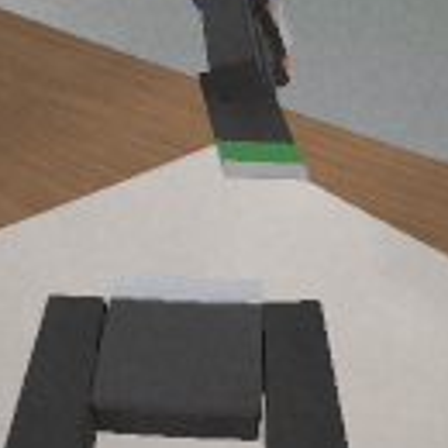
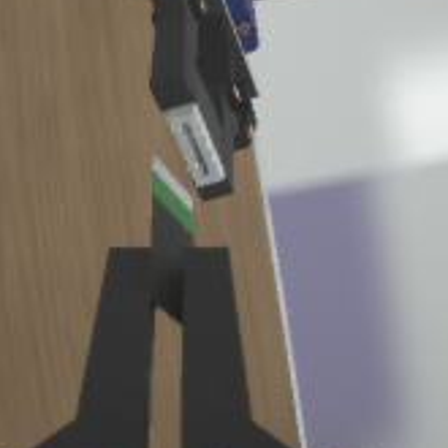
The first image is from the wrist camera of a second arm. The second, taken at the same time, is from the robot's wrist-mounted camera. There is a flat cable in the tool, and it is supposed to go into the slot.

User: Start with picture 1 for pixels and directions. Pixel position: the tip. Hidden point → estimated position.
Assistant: [267, 177]

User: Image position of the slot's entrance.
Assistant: [189, 291]

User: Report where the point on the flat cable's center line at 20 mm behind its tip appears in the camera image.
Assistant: [245, 112]

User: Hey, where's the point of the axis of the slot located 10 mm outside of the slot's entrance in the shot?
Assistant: [193, 244]

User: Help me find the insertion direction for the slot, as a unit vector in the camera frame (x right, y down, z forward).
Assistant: [-0.03, 0.46, -0.89]

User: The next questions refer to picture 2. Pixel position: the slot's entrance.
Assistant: [195, 151]

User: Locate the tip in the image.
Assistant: [173, 178]

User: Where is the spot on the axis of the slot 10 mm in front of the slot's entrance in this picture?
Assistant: [194, 174]

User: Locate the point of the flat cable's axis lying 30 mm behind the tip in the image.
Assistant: [173, 302]

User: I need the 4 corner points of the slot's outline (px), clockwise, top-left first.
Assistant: [180, 125], [187, 123], [210, 175], [203, 177]

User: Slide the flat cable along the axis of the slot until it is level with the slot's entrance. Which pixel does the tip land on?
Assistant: [180, 113]

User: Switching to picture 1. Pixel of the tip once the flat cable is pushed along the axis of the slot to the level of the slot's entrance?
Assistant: [266, 293]

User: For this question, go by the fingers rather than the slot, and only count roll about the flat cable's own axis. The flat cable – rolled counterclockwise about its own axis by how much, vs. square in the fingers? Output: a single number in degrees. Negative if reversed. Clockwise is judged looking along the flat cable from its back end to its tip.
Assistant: 29

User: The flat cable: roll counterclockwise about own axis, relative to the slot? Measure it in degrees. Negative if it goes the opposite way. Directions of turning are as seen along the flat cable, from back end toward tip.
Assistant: 10

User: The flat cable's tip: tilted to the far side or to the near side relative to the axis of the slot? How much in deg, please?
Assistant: Near side, 1°

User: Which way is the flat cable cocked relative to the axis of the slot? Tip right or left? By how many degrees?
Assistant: Right, 12°

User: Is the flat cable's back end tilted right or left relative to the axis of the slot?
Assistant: Left

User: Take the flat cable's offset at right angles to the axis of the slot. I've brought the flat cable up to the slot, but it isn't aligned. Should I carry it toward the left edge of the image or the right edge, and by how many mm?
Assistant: The left edge, 11.2 mm

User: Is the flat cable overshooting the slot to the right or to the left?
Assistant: right
